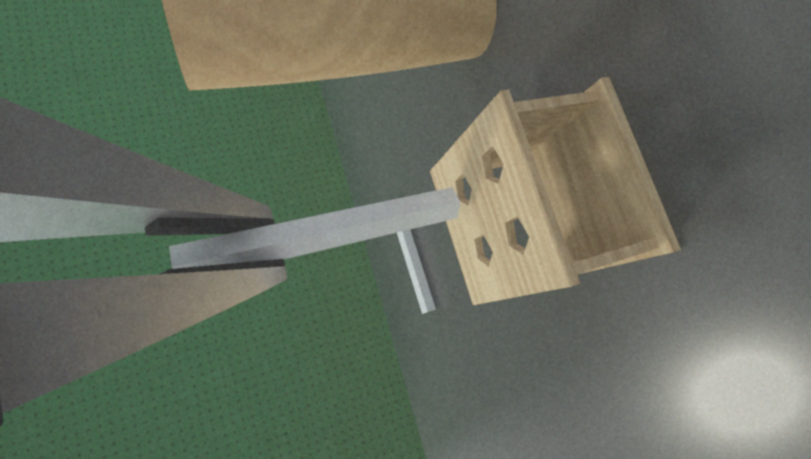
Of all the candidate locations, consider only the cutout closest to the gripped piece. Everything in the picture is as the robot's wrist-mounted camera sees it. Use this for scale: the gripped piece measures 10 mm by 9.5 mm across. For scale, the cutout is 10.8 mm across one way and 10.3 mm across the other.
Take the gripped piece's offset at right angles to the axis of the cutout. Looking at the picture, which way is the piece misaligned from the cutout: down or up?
Down
